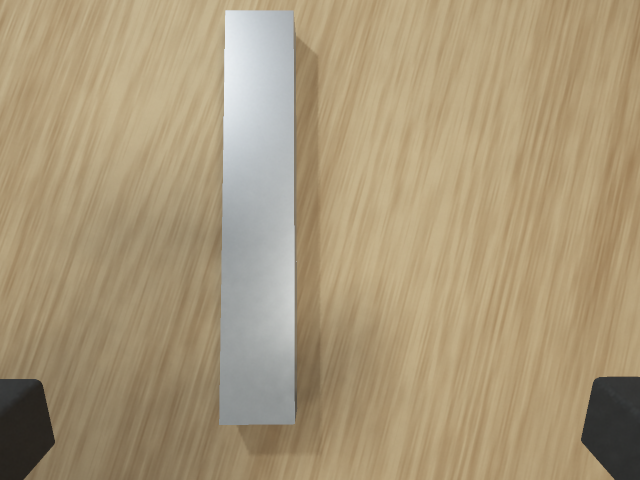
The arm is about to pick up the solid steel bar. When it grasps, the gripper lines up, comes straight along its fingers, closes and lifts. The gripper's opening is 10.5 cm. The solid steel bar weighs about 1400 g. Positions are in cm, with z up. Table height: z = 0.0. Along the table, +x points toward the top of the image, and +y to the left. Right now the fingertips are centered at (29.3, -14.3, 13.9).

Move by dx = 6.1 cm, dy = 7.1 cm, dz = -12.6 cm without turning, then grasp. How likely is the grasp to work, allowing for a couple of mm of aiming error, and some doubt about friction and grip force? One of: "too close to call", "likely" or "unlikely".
unlikely

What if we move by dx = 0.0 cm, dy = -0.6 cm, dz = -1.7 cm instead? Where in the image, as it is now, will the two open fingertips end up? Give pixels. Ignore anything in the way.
(123, 386) and (558, 384)
